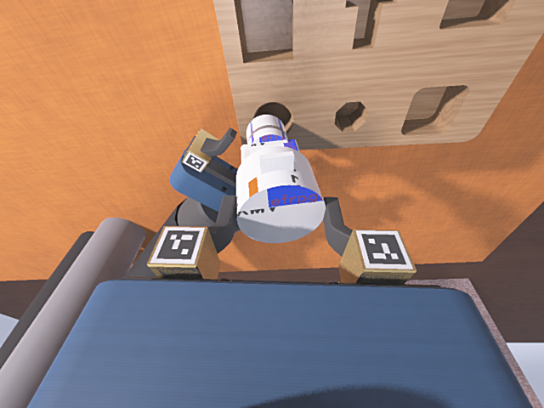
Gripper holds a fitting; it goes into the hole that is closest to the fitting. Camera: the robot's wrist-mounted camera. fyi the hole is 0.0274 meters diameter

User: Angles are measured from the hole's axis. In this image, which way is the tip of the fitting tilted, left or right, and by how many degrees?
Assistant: Left, 8 degrees
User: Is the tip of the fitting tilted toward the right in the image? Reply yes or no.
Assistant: no
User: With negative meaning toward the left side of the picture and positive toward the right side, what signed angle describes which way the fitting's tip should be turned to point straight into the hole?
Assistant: +8°
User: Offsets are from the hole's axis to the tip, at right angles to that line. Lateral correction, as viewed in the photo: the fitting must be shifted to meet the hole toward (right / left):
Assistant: Right
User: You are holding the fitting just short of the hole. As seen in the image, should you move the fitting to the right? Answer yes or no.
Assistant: Yes
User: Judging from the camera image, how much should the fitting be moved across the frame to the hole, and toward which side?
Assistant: 4.8 mm toward the right
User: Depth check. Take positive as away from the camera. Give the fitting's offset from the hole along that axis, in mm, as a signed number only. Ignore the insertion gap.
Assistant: +4.8
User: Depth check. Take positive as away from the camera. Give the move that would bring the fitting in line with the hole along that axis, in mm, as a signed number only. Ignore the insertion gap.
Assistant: -4.8
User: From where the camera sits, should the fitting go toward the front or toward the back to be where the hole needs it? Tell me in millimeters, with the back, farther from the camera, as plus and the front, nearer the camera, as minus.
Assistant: -4.8 mm
